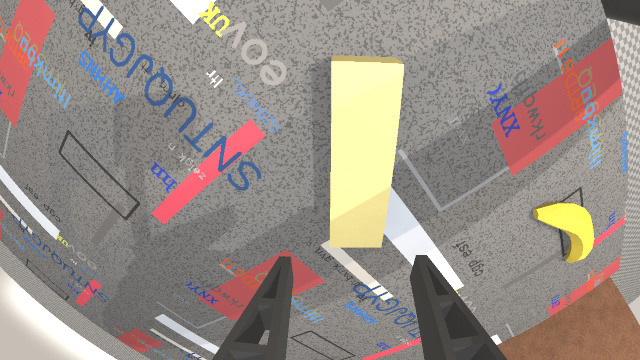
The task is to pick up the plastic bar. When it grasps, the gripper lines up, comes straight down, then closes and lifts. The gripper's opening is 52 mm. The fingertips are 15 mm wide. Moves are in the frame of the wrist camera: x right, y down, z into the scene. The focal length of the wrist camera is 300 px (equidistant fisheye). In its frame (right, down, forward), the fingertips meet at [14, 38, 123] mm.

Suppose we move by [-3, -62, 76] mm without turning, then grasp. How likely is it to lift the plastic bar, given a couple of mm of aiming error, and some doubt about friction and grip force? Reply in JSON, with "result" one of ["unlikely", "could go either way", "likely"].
{"result": "unlikely"}

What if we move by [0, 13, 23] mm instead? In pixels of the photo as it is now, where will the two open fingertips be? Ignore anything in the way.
[296, 279] and [398, 278]

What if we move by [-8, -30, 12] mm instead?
[276, 196] and [390, 196]

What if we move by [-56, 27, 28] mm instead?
[200, 293] and [290, 301]

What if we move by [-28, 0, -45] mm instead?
[187, 304] and [363, 315]
